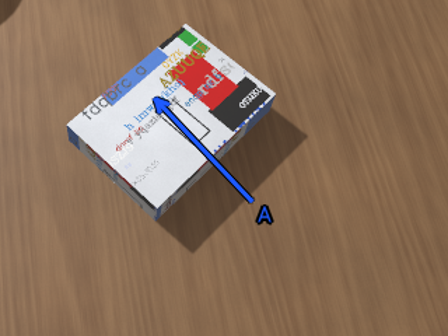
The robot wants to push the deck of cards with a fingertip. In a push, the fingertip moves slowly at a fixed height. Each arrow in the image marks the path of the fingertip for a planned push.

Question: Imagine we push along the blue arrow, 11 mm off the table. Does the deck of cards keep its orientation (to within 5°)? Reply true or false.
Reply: true
